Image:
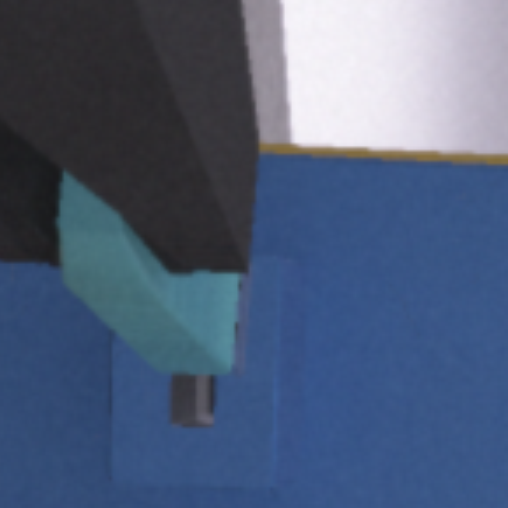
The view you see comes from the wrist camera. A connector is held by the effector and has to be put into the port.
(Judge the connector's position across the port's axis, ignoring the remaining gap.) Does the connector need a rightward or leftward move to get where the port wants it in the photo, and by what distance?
Leftward, 6.8 mm

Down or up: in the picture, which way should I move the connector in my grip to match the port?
down

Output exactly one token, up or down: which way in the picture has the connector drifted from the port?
up

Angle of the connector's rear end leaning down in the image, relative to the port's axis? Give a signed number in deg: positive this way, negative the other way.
-14

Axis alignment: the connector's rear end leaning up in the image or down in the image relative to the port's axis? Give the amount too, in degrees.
up, 14°

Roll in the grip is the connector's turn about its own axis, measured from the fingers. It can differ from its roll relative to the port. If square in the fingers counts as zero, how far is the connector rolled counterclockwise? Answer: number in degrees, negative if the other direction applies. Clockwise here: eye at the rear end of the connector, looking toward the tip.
0

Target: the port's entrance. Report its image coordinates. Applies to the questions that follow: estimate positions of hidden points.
[193, 370]

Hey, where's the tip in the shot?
[226, 318]

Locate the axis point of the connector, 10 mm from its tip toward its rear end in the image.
[205, 292]

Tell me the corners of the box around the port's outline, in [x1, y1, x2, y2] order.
[169, 312, 217, 428]

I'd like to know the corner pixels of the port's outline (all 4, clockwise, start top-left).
[172, 312], [217, 315], [213, 428], [169, 425]

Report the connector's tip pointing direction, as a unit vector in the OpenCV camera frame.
[-0.03, 0.16, 0.99]

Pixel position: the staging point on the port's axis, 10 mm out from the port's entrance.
[169, 370]

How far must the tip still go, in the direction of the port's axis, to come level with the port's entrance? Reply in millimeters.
Can't tell exactly when looking along the axis: about 9 to 33 mm. A look from the side would help.

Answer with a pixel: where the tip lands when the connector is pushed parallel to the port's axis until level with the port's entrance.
[254, 321]

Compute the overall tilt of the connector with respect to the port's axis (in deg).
14°
